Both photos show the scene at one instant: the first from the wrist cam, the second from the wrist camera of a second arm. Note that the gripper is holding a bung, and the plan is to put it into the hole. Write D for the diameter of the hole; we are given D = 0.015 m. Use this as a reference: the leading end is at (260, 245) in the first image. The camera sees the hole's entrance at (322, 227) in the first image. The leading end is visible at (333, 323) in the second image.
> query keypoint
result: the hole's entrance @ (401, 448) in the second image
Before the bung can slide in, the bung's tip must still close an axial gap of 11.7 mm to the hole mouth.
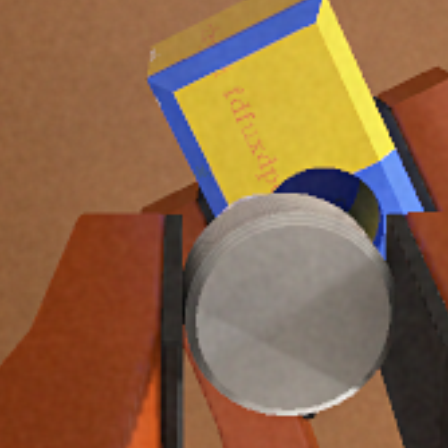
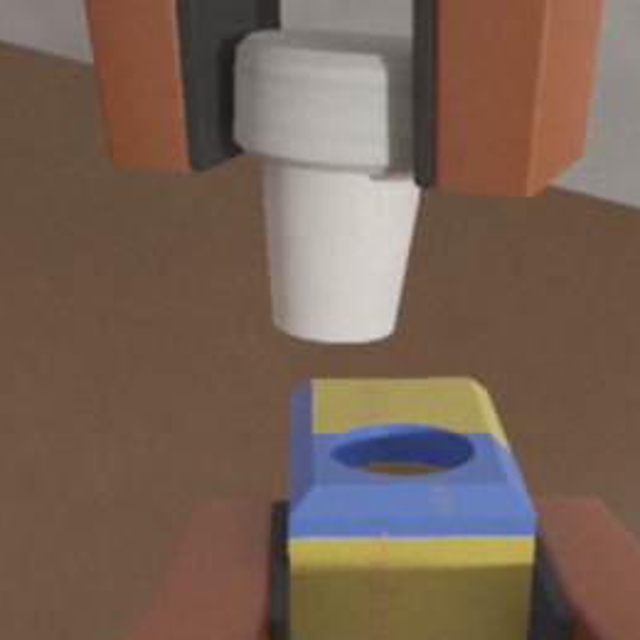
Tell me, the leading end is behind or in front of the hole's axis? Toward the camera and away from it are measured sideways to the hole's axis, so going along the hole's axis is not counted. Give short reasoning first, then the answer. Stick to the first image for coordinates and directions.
The first image: leading end at (260, 245), hole at (322, 227)
The second image: leading end at (333, 323), hole at (401, 448)
Let g be the gap along the axis, d the offset away from the first image's camera, and s the offset to the right in the first image
s ≈ -7.4 mm
In the first image it looks -0.5 mm out along the axis: 0.27 g + 0.96 d + 0.08 s = -0.5
In the second image it looks 12.3 mm out along the axis: 0.94 g - 0.35 d - 0.03 s = 12.3
Solving: g = 11.7 mm, d = -3.2 mm
Final answer: in front
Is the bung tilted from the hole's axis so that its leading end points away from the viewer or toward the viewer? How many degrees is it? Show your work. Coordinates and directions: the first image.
If it were straight, the bung would be seen about 16° from end-on
It's seen about 17° from end-on
Its tail end leans 17 - 16 = 1° away from the viewer, so its leading end points toward the viewer
Final answer: 1 degree toward
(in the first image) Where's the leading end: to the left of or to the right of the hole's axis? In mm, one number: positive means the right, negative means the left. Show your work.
Leading end at (260, 245), hole at (322, 227)
Gap along the axis ≈ 11.7 mm
Pushed straight in, it lands at (255, 220)
Its miss has a component of 61.5 px to the left
Scale that way ≈ 8.29 px/mm
Offset = 61.5 / 8.29 = 7.4 mm
Final answer: -7.4
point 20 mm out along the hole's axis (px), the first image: (339, 275)
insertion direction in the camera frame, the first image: [0.01, -0.30, 0.95]
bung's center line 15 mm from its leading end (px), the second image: (342, 169)
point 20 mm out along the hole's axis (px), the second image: (406, 249)
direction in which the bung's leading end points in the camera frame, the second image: [-0.06, 0.88, 0.47]
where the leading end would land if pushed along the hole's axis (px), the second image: (333, 433)
